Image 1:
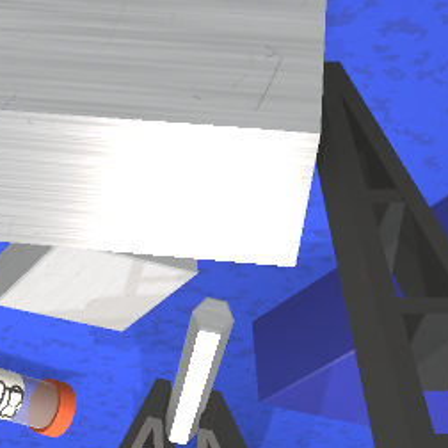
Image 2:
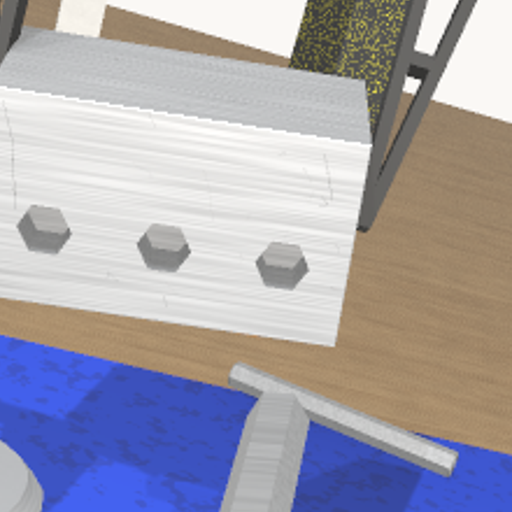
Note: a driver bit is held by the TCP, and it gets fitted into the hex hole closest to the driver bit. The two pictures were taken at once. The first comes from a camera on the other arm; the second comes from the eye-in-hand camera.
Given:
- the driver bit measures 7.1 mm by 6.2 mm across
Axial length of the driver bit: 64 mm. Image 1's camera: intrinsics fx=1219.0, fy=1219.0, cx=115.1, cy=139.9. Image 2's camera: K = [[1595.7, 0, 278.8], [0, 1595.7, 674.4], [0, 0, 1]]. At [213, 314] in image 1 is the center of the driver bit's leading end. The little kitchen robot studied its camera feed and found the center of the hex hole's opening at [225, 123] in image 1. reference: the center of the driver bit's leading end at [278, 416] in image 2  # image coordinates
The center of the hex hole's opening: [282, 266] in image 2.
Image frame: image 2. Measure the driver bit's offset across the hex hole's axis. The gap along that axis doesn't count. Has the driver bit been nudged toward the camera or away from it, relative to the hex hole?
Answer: Toward it
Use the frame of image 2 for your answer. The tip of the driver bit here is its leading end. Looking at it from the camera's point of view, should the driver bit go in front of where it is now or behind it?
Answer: behind
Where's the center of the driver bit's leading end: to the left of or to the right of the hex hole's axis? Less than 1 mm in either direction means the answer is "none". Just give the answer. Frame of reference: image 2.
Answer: none
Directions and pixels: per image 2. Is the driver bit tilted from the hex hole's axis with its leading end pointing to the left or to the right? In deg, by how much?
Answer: 5° right
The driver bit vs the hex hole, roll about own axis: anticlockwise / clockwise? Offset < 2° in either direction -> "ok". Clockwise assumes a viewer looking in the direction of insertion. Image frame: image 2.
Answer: Anticlockwise
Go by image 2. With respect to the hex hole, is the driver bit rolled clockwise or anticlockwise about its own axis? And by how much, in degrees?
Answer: 7° anticlockwise
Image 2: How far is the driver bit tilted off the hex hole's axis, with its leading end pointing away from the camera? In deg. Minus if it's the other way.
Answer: 3
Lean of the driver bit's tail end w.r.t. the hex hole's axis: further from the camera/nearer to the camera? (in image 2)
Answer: Nearer
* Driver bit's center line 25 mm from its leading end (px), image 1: [198, 366]
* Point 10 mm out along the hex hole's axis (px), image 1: [223, 160]
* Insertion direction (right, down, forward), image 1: [-0.05, -0.48, -0.87]
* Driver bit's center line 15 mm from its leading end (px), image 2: [264, 474]
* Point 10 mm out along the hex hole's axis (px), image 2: [281, 292]
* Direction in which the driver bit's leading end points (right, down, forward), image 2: [0.10, -0.54, 0.84]
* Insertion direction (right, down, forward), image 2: [0.01, -0.58, 0.81]
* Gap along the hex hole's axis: 5.69 cm
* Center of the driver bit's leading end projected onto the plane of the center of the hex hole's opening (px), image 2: [284, 237]
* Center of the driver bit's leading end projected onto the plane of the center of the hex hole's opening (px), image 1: [221, 152]
